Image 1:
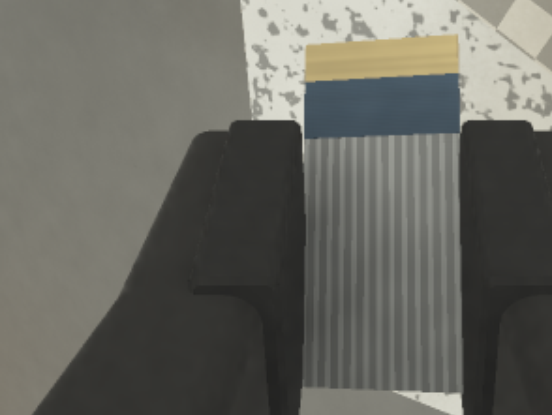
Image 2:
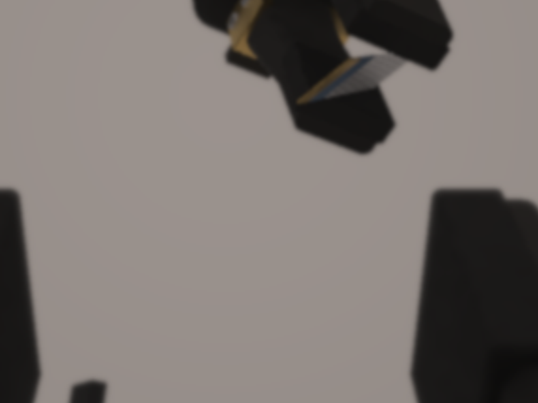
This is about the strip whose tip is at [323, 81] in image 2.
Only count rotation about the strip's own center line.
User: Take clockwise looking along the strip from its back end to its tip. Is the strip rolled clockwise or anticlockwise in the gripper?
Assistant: Anticlockwise
